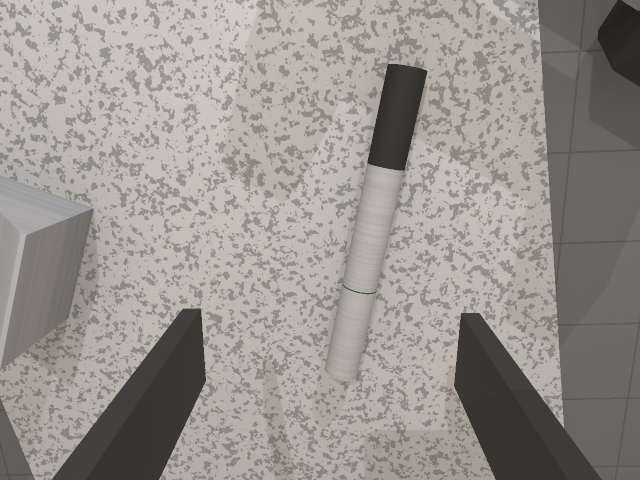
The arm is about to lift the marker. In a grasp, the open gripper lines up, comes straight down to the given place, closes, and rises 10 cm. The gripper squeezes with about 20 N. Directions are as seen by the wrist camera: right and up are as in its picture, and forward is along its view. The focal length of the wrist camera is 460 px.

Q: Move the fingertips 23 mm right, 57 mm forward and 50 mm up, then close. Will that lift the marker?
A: No.
